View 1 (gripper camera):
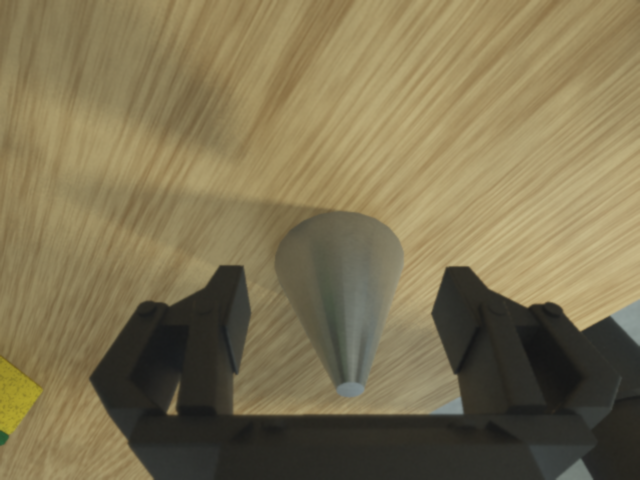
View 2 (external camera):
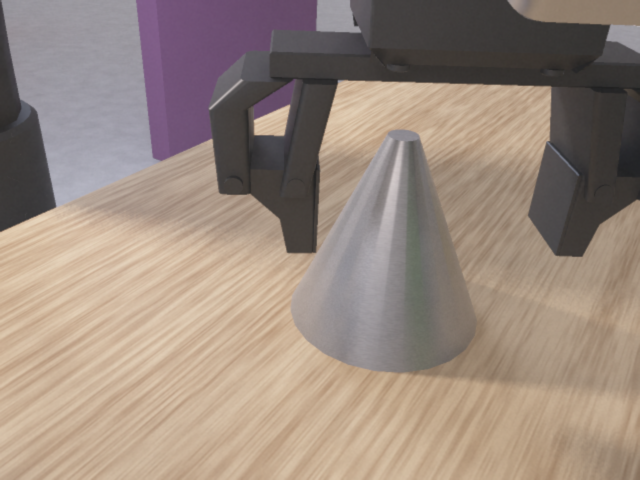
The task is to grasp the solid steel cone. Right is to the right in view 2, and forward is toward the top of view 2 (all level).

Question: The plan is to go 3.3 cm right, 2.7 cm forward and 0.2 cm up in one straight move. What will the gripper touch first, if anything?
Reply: The solid steel cone
